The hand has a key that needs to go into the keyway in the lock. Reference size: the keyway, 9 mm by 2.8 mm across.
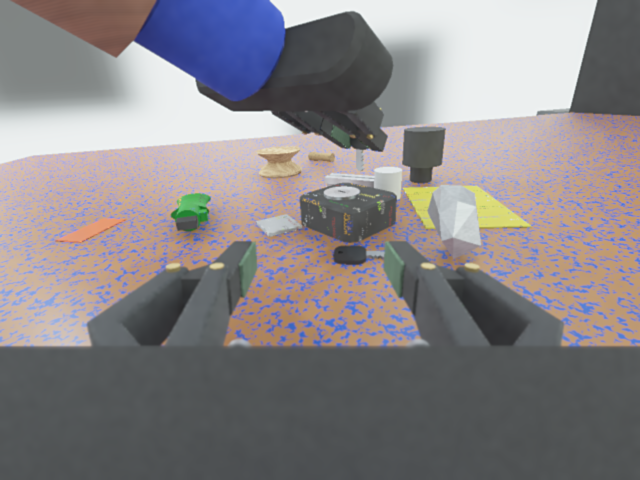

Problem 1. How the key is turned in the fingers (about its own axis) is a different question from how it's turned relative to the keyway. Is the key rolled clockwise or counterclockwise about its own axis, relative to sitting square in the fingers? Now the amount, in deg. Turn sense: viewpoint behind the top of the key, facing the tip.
Hard to tell from this view: probably between 43° clockwise and 5° counterclockwise. I'd look again from closer, or from another side.
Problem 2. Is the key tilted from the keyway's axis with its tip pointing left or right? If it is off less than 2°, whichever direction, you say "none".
none
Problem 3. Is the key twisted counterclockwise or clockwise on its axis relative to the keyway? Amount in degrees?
Can't tell exactly from this view: somewhere between 30° clockwise and 19° counterclockwise. A closer look or another angle would help.
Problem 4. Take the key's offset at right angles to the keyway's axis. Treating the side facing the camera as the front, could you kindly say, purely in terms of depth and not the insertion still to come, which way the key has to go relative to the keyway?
Toward the front
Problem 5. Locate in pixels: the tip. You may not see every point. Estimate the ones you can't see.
x=360, y=170
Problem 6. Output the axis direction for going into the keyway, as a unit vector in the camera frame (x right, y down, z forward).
[0.06, 0.91, 0.41]
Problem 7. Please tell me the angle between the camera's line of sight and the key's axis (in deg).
77
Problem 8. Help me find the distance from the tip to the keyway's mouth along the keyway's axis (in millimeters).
14.7
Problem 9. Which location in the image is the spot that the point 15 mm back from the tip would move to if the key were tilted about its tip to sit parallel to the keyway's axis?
x=360, y=153
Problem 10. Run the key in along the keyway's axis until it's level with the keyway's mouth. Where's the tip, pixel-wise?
x=360, y=187
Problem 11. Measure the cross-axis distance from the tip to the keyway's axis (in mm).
20.7
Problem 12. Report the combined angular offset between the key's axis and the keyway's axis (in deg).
1
